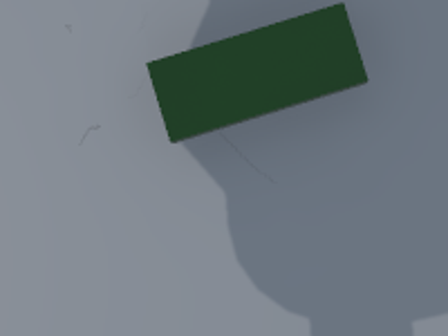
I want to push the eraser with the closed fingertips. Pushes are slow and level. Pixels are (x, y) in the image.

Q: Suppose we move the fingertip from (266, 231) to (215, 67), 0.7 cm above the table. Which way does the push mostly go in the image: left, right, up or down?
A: up

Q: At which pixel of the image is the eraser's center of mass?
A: (257, 73)

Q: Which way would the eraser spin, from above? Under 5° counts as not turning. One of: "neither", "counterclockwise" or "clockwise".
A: clockwise
